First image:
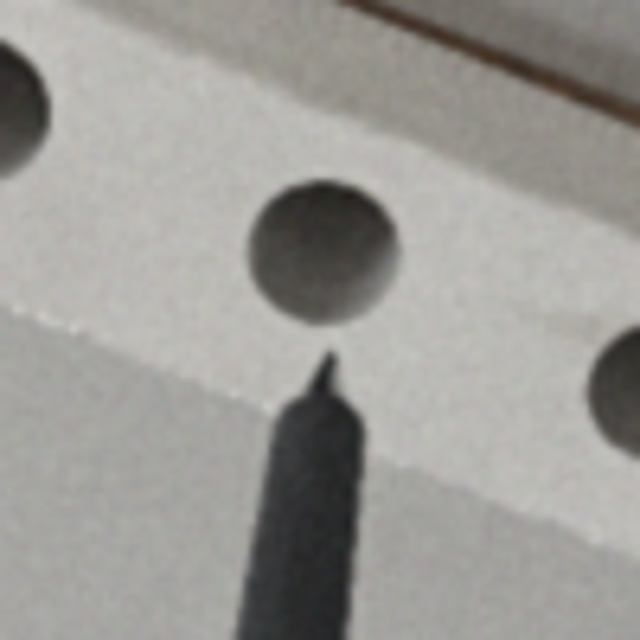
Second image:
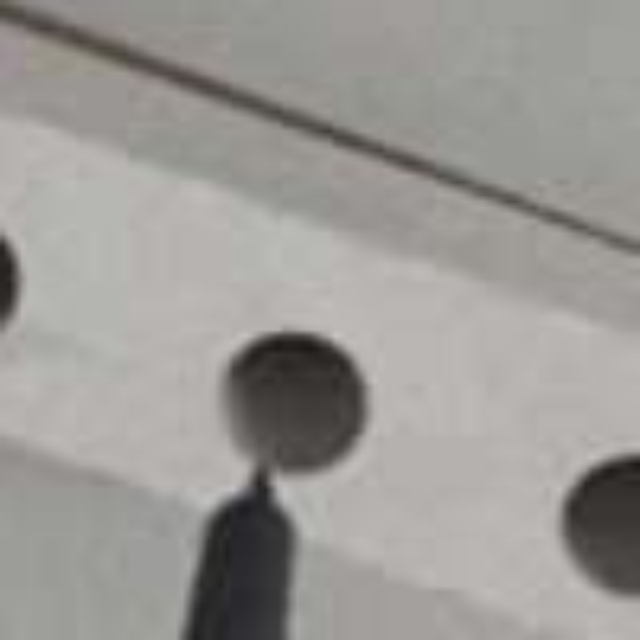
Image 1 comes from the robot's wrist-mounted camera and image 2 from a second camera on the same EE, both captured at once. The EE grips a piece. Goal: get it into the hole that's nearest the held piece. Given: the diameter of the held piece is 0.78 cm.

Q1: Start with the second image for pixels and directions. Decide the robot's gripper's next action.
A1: It's lined up and straight, so push it straight in.
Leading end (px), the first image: (331, 354)
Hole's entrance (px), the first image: (324, 253)
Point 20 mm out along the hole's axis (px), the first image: (312, 327)
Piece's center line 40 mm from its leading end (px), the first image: (301, 563)
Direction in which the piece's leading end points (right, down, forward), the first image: [0.00, -0.28, 0.96]
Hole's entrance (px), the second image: (292, 404)
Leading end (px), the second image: (261, 467)
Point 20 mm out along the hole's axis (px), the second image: (283, 472)
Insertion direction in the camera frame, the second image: [0.00, -0.19, 0.98]
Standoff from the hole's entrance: 22.7 mm
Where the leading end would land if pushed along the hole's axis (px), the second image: (274, 391)
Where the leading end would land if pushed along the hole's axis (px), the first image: (342, 267)
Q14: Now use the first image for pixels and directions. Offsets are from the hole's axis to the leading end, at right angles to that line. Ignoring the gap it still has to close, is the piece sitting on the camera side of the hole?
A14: No
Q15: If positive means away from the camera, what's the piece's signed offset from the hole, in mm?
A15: +1.2 mm
